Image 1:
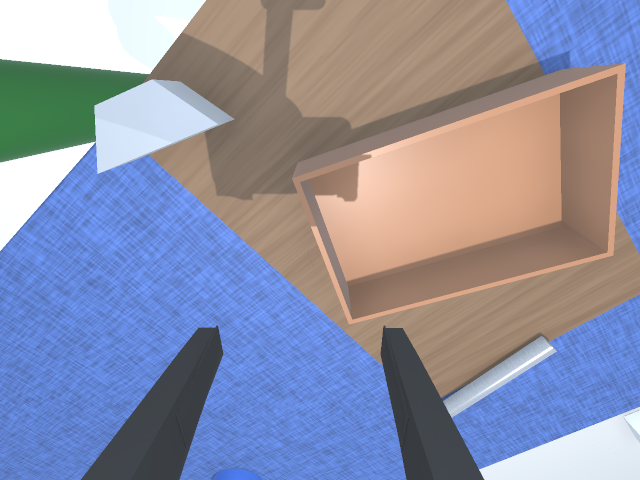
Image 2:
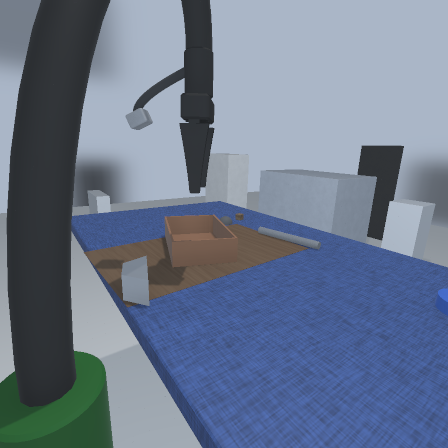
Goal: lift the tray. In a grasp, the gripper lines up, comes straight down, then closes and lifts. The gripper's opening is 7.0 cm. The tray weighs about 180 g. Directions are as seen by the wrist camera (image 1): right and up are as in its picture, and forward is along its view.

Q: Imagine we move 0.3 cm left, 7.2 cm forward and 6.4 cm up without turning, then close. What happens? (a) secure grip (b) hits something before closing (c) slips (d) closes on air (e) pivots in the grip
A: d

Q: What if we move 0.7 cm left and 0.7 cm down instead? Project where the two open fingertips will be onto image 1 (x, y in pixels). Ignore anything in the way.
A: (205, 355) and (366, 355)

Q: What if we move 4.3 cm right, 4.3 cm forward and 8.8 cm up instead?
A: (318, 161) and (441, 161)

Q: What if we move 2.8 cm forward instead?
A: (238, 322) and (371, 322)

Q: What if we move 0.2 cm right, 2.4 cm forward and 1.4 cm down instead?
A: (240, 352) and (377, 352)

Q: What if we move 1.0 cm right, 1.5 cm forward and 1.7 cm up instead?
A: (251, 294) and (396, 294)

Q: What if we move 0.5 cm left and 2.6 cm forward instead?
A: (227, 323) and (362, 324)

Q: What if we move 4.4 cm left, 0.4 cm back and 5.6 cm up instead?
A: (114, 209) and (279, 209)

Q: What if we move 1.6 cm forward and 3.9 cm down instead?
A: (231, 410) and (375, 410)
